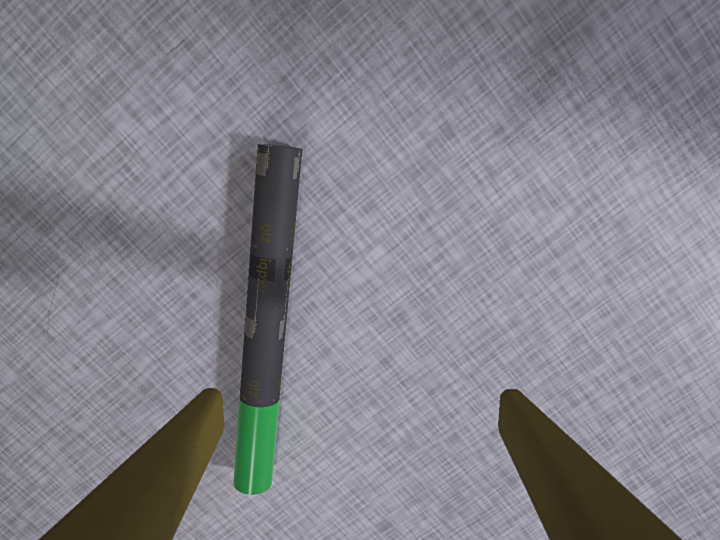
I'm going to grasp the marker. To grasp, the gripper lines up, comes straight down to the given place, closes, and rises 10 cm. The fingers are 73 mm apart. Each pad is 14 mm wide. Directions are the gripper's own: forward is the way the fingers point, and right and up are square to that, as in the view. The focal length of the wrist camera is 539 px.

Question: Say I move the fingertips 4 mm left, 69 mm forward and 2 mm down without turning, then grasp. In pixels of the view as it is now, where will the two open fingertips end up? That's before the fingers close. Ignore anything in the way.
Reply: [258, 325] and [444, 326]

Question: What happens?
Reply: A finger hits the marker on the way in.

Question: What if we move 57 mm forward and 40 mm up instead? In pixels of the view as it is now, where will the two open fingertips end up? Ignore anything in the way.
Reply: [257, 225] and [465, 225]

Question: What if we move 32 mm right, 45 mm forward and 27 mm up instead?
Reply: [346, 269] and [566, 270]
